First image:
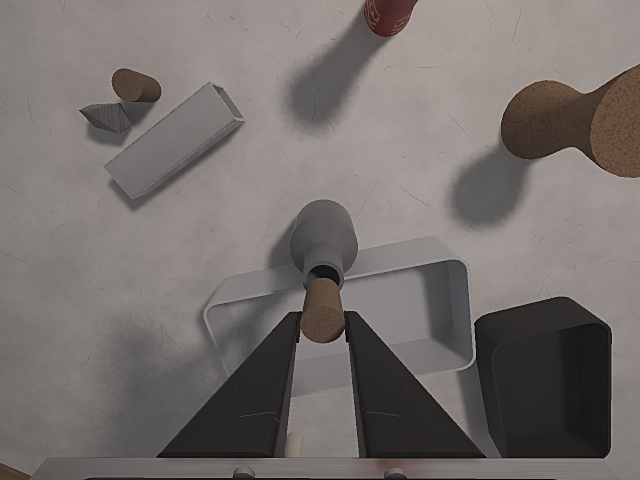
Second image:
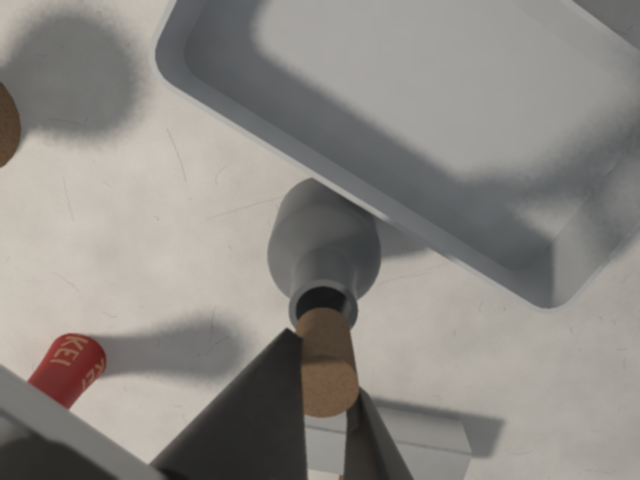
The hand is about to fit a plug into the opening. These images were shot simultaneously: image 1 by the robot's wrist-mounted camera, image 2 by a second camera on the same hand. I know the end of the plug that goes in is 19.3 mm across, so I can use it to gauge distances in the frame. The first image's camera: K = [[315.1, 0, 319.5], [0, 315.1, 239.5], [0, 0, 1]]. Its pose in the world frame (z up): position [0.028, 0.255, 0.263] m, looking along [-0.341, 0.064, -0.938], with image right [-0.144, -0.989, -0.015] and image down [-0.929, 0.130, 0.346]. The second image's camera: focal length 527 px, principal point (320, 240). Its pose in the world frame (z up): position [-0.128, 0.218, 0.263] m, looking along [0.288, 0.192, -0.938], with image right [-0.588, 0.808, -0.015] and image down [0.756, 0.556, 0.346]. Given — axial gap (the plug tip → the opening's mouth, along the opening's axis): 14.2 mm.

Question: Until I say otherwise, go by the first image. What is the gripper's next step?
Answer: It's lined up and straight, so push it straight in.

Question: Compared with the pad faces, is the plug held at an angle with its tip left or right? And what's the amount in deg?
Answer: 0 degrees
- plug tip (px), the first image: (322, 292)
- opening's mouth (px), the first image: (323, 280)
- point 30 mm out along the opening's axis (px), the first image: (322, 308)
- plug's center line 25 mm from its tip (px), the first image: (322, 319)
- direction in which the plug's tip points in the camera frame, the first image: [0.01, -0.35, 0.94]
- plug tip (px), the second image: (322, 332)
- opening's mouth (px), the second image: (323, 311)
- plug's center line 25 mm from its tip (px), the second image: (322, 377)
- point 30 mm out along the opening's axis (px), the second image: (322, 359)
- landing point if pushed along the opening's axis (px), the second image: (323, 311)
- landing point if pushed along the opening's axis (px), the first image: (323, 280)
